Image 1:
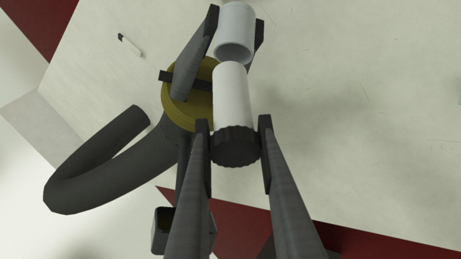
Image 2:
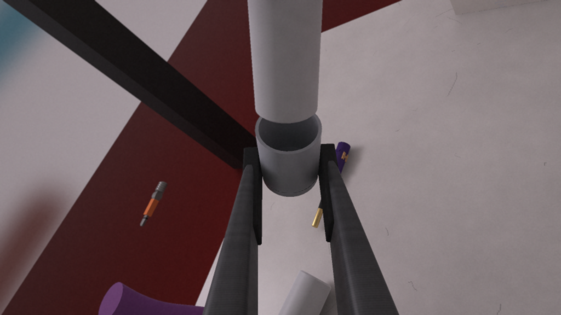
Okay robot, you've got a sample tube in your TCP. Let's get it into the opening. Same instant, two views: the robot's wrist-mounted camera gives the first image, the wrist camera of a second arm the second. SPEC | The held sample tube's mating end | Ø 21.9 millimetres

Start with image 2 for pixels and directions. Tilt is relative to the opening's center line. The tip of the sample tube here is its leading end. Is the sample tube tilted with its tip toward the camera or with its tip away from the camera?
It's tilted 18° with its tip toward the camera.
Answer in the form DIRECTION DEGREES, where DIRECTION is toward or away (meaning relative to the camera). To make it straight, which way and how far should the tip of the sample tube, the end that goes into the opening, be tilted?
away 18
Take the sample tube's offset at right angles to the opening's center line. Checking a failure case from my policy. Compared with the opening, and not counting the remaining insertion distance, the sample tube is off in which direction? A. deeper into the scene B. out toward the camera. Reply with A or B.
B
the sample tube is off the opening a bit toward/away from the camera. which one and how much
toward, 2.8 mm
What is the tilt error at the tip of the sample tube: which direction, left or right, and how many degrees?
Left, 2°
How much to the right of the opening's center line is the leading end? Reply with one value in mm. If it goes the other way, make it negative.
-0.4
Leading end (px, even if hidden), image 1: [229, 73]
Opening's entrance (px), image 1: [233, 54]
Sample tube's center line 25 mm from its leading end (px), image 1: [231, 102]
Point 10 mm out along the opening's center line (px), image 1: [232, 68]
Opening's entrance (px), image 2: [288, 127]
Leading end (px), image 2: [286, 109]
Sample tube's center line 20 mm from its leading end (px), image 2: [285, 53]
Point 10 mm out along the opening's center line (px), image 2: [287, 109]
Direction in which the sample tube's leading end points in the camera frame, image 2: [0.02, 0.82, 0.58]
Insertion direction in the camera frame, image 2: [0.05, 0.59, 0.80]
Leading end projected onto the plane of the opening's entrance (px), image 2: [287, 132]
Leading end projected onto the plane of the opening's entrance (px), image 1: [231, 57]
